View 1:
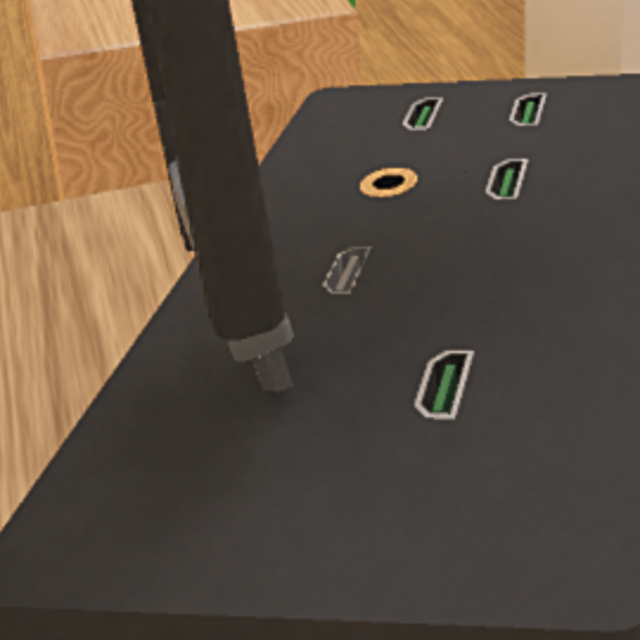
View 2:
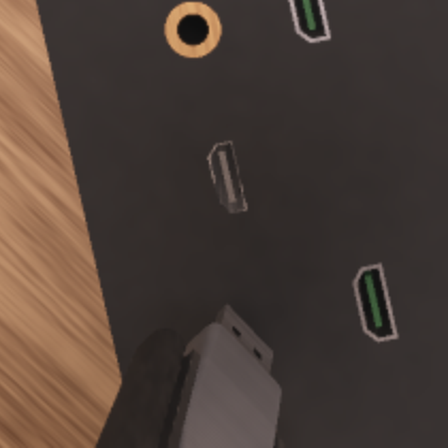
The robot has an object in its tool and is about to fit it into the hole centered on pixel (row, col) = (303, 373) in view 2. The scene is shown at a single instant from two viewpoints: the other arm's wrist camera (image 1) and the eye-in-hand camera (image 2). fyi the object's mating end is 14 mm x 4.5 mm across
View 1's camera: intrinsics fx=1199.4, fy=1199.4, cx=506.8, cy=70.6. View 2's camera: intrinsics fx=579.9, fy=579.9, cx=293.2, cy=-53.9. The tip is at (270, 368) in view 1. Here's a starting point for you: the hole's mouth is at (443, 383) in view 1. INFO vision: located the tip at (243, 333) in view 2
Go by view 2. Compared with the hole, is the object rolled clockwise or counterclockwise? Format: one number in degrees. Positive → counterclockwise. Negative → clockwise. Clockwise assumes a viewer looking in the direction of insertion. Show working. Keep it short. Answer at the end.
Across its tip, its midline runs from (220, 309) to (266, 357)
Matched to the hole, that would run from (235, 302) to (250, 364)
So it's rolled about 32° counterclockwise
=> 32
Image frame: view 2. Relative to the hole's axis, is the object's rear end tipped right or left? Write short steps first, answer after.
Tip at (243, 333)
20 mm back along its center line: (221, 416)
If it were straight, that would be at (229, 410)
The difference has a component of 7.5 px left
At about 5.61 px/mm, that's 7.5 / 5.61 = 1.3 mm
Its rear end leans asin(1.3 / 20) = 4° that way, so its tip points right
=> left
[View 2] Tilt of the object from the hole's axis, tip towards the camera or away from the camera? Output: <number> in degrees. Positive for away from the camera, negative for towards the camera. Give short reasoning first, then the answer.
Tip at (243, 333)
20 mm back along its center line: (221, 416)
If it were straight, that would be at (229, 410)
The difference has a component of 7.1 px away from the camera
At about 5.57 px/mm, that's 7.1 / 5.57 = 1.3 mm
Its rear end leans asin(1.3 / 20) = 4° that way, so its tip points towards the camera
=> -4
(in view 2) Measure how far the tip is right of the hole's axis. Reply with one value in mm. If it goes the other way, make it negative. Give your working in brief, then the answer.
Tip at (243, 333), hole at (373, 303)
Gap along the axis ≈ 2.3 mm
Pushed straight in, it lands at (244, 326)
Its miss has a component of 129.0 px left
Scale that way ≈ 4.66 px/mm
Offset = 129.0 / 4.66 = 27.7 mm
=> -27.7
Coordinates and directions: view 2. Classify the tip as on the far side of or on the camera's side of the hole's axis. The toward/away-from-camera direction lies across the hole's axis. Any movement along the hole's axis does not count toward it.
far side
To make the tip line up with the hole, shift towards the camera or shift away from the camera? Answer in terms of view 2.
towards
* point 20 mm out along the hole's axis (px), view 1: (425, 274)
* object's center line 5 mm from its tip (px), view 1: (261, 343)
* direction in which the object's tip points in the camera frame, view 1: [0.20, 0.89, 0.42]
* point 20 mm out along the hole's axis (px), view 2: (385, 373)
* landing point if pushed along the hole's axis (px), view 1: (273, 379)
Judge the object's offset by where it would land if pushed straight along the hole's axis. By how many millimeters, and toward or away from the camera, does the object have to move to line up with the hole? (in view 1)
11.3 mm toward the camera.
